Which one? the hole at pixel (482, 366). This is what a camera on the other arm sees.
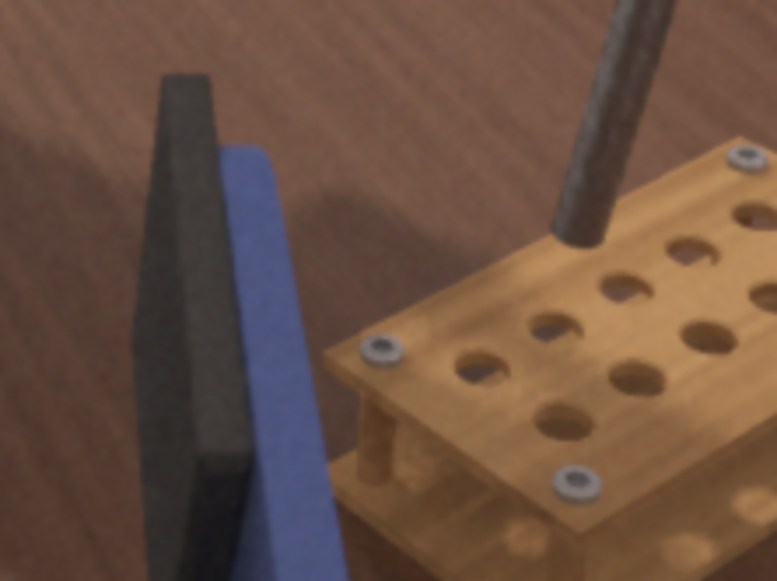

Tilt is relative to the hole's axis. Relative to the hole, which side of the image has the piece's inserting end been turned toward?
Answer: Left
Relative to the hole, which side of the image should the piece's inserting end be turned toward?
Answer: Right
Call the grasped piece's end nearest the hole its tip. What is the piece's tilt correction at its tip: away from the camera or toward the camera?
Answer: The tip needs 5° away from the camera.
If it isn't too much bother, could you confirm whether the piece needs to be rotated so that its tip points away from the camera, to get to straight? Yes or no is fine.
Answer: Yes
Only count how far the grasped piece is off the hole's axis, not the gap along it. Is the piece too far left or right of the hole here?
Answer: right
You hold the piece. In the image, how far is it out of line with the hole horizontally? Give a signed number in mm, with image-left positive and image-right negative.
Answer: -9.6 mm
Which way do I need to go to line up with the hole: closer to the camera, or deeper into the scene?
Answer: Deeper into the scene.
